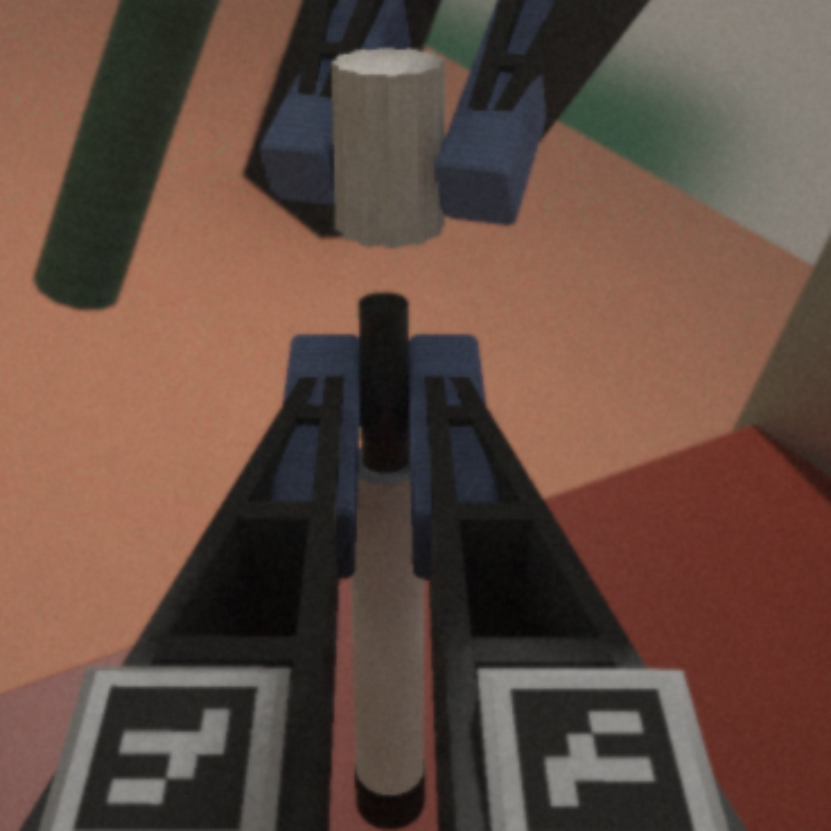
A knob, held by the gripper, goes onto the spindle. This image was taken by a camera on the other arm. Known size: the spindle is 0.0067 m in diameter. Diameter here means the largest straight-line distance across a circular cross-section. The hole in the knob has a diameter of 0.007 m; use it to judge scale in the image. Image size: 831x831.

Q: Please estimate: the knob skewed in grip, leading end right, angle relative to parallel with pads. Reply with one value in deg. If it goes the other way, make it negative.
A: 0

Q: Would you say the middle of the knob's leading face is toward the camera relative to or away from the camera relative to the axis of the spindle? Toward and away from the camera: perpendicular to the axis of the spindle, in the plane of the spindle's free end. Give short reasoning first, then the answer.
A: Leading end at [389, 226], spindle at [383, 302]
Gap along the axis ≈ 9.5 mm
Pushed straight on, it lands at [390, 292]
Its miss has a component of 10.8 px away from the camera
Scale that way ≈ 3.29 px/mm
Offset = 10.8 / 3.29 = 3.3 mm
=> away

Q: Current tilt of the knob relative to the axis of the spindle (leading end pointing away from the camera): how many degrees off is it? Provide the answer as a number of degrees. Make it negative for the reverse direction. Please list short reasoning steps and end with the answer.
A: If it were straight, the knob would be seen about 68° from end-on
It's seen about 68° from end-on
Its rear end leans 68 - 68 = 0°
=> 0
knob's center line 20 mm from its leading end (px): [388, 81]
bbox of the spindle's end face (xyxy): [358, 291, 408, 314]
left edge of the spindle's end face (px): [358, 303]
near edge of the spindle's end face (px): [383, 314]
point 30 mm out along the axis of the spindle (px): [380, 84]
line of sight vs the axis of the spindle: 64°
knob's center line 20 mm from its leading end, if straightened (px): [388, 81]
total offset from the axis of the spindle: 3.4 mm
